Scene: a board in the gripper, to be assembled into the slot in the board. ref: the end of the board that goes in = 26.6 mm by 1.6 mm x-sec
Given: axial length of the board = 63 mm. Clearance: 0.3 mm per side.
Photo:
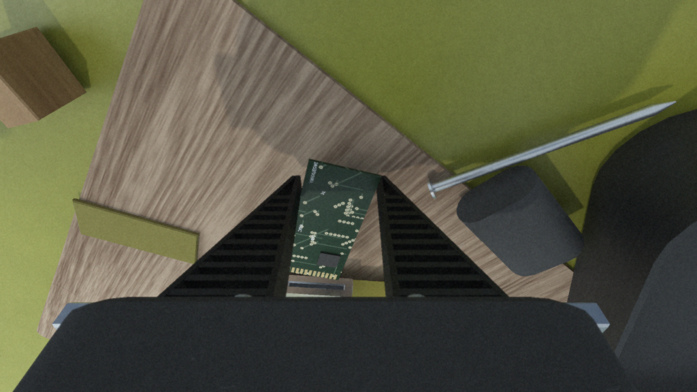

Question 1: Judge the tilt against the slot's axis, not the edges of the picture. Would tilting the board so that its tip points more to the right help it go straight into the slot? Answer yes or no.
yes

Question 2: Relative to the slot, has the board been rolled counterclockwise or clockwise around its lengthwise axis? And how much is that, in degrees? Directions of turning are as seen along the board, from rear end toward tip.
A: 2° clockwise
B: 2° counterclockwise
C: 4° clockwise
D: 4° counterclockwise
D

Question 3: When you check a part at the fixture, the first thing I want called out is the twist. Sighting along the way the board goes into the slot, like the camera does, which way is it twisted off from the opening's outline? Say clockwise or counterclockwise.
counterclockwise

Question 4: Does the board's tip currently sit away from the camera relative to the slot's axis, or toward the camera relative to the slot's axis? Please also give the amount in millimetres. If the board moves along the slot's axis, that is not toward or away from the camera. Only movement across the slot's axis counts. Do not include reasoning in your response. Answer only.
toward, 0.7 mm
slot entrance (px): [316, 285]
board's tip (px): [310, 274]
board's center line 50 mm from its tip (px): [336, 195]
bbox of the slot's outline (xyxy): [288, 282, 343, 289]
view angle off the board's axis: 38°
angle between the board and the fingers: 90°
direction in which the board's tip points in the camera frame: [-0.27, 0.75, 0.61]
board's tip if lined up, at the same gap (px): [314, 272]
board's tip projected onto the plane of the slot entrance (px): [312, 287]
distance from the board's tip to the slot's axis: 2.1 mm
